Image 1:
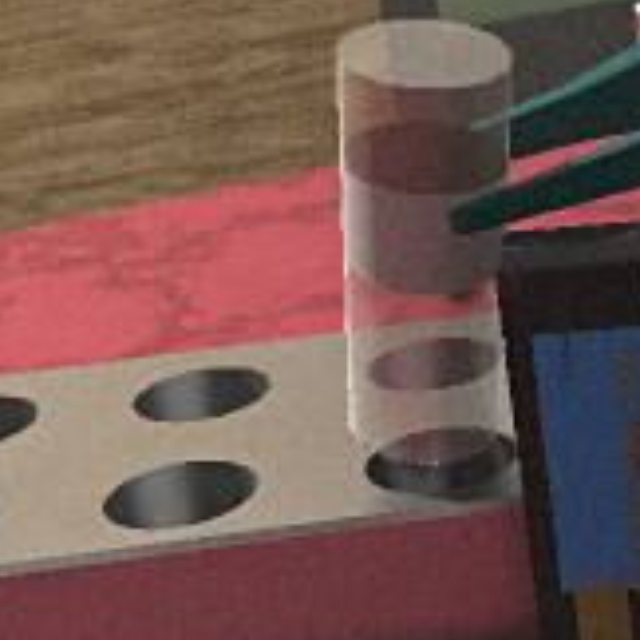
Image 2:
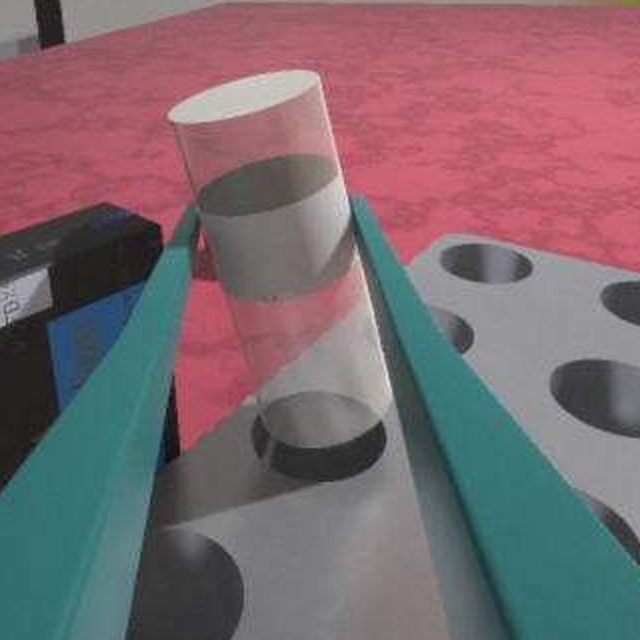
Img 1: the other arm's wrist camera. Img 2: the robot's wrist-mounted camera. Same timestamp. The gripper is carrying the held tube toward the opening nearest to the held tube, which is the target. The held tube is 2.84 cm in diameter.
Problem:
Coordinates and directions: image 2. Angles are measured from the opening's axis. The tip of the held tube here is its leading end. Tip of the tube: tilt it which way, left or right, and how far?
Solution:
13° to the left
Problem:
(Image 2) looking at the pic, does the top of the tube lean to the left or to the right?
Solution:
left
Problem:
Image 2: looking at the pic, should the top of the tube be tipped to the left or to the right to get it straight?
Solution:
right
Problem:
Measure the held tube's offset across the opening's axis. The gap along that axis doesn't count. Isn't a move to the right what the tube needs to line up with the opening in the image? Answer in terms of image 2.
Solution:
No
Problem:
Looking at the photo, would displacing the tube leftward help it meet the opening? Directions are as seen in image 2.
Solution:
Yes
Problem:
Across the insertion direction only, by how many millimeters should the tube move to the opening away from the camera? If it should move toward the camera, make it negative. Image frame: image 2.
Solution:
-1.2 mm
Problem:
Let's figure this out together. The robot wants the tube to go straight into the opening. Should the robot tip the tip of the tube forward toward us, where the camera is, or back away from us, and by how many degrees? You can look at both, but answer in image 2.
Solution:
Forward toward us, 2 degrees.
